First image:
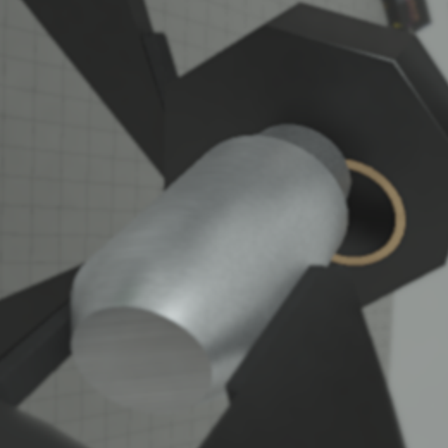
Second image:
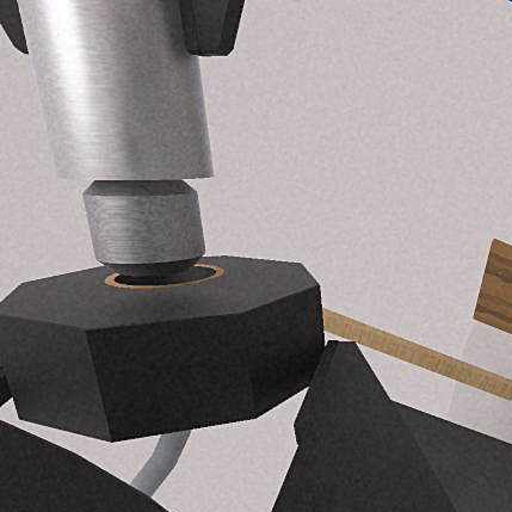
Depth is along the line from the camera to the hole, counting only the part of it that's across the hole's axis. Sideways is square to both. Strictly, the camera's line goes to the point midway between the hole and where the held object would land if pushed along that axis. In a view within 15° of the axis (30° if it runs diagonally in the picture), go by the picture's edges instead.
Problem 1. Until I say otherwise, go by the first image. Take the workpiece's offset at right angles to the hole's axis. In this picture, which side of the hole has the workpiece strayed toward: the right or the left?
It has strayed toward the left.

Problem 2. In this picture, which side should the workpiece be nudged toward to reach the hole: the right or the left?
It should be nudged toward the right.

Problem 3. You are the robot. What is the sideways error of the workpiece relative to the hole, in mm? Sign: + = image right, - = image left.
-4.0 mm

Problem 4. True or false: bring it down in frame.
True
